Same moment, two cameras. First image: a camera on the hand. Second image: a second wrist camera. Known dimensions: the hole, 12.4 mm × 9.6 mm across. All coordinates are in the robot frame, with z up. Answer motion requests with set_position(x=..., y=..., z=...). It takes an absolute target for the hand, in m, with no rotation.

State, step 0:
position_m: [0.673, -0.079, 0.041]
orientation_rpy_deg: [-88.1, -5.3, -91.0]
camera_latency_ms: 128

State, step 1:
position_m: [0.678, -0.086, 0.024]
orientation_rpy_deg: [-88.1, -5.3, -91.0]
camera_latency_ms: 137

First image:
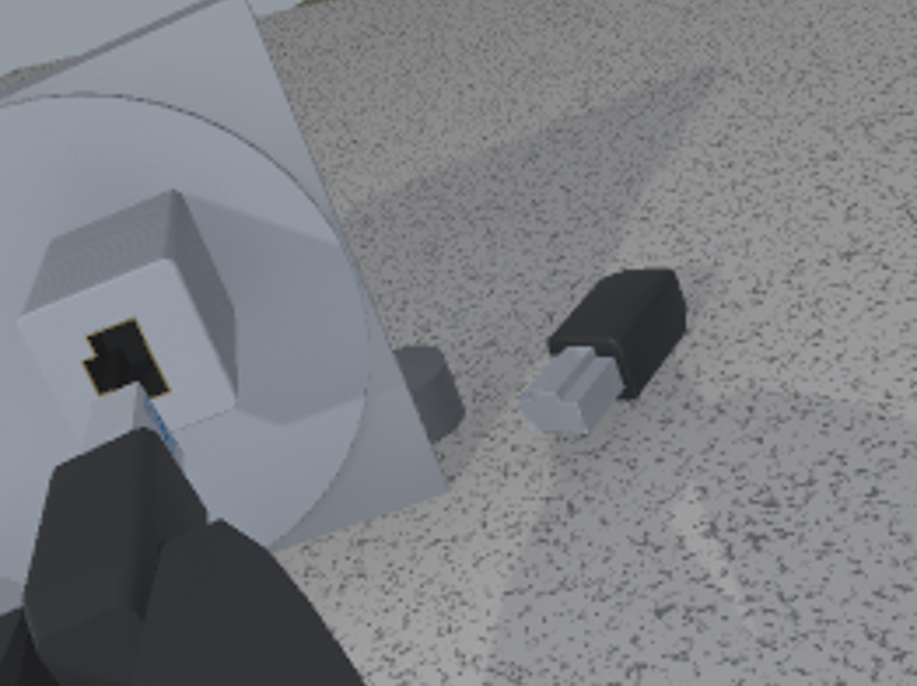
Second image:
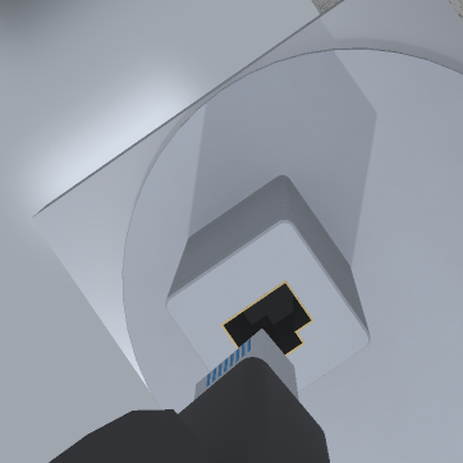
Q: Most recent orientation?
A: [-88.1, -5.3, -91.0]
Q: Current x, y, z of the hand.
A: [0.678, -0.086, 0.024]
